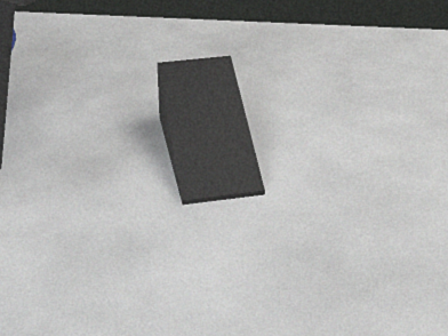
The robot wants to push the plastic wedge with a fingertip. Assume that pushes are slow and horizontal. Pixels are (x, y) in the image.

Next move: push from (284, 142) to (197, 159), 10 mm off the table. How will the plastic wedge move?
It slides, and turns clockwise by about 40° (seen from above).

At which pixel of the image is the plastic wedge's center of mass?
(203, 122)

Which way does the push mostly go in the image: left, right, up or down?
left
